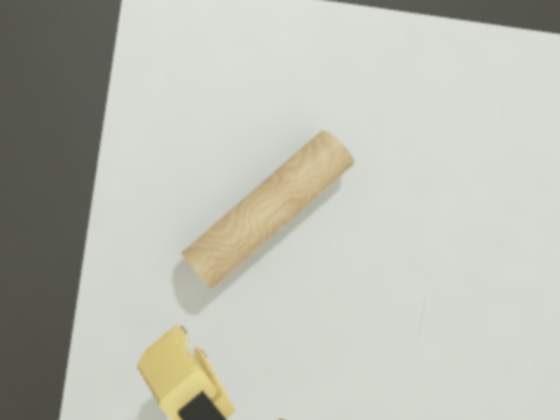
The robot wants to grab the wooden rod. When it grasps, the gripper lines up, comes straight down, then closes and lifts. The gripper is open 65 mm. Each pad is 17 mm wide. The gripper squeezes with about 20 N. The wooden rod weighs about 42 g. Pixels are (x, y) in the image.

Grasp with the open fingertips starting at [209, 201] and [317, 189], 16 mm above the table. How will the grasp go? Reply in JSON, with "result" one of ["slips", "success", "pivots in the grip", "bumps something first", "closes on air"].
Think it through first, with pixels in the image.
Way in: a finger hits the wooden rod at [322, 174].
Answer: {"result": "bumps something first"}
